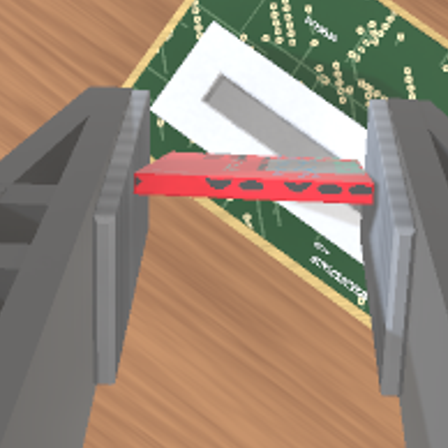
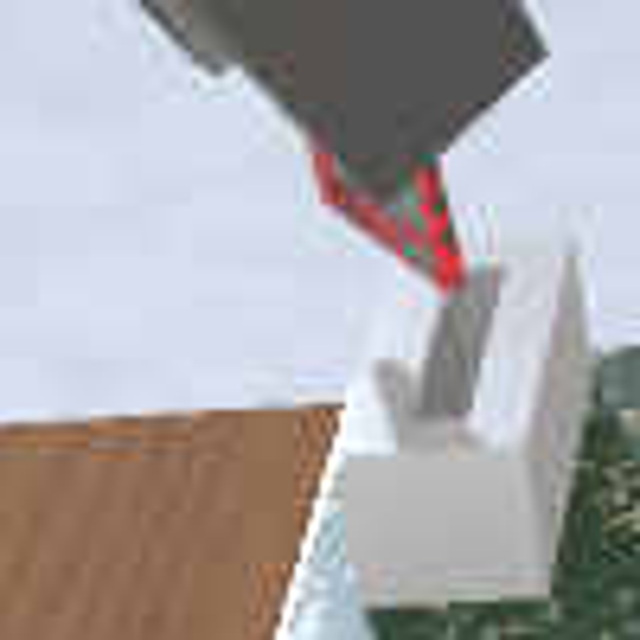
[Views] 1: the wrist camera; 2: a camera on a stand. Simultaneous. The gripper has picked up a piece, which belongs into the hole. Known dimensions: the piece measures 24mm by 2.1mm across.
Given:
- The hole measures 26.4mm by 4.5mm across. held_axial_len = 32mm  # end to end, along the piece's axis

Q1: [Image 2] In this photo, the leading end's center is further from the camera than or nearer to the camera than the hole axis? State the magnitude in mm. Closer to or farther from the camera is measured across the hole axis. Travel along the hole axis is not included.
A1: 2.3 mm further
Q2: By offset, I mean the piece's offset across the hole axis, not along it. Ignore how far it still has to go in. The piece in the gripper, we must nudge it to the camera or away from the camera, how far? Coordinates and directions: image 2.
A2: To the camera, 2.3 mm.
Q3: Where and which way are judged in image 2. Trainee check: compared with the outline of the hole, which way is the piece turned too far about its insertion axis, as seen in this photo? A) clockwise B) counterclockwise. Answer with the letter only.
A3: B
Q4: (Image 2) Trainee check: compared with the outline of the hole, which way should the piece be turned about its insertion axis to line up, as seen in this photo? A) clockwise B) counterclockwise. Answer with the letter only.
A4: A
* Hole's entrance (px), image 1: (290, 142)
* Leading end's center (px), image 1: (264, 163)
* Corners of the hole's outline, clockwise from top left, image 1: (221, 73), (378, 185), (360, 213), (202, 100)
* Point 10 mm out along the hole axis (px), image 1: (292, 142)
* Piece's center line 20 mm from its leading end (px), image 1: (257, 177)
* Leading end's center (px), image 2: (394, 243)
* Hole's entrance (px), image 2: (459, 340)
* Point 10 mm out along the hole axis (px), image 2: (441, 229)
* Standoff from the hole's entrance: 8.3 mm
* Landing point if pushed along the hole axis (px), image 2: (409, 335)
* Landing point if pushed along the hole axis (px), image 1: (263, 162)
